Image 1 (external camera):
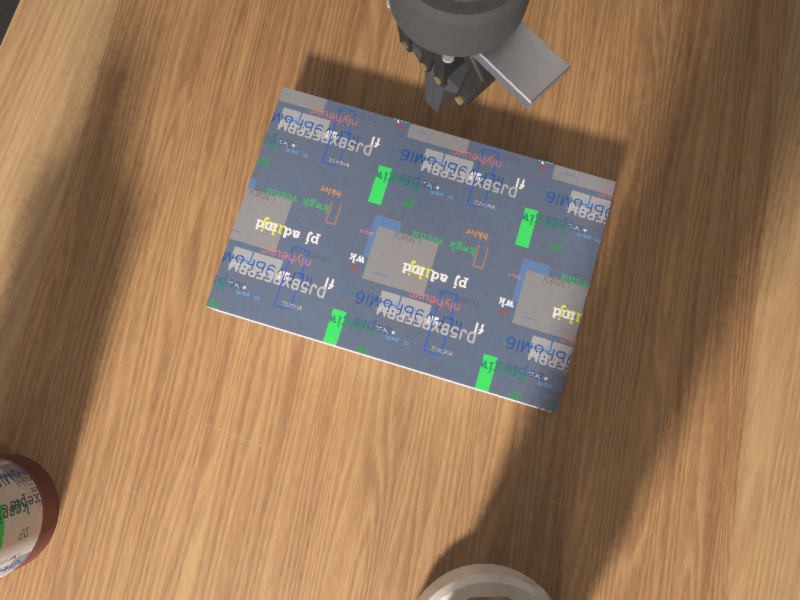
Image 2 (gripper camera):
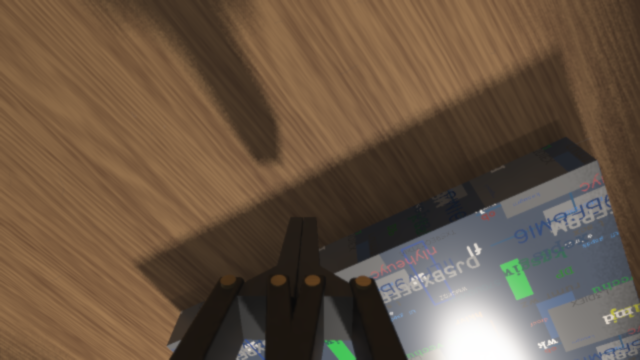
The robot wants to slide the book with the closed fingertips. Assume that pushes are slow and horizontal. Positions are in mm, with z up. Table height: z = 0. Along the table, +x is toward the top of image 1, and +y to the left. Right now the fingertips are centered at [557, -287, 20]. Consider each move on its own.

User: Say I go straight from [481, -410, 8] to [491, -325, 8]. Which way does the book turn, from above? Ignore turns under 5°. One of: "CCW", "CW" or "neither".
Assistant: CCW

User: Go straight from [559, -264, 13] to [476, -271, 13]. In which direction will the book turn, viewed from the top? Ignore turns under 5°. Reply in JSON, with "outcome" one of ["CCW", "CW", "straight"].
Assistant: {"outcome": "straight"}

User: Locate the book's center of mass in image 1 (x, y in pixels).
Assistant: [413, 247]

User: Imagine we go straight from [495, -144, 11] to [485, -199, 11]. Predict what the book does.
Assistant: It slides along with almost no turn.

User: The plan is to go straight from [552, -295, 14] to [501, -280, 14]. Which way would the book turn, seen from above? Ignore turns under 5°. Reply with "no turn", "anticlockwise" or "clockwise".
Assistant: no turn

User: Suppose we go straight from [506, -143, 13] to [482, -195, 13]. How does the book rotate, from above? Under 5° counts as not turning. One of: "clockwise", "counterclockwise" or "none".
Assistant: none
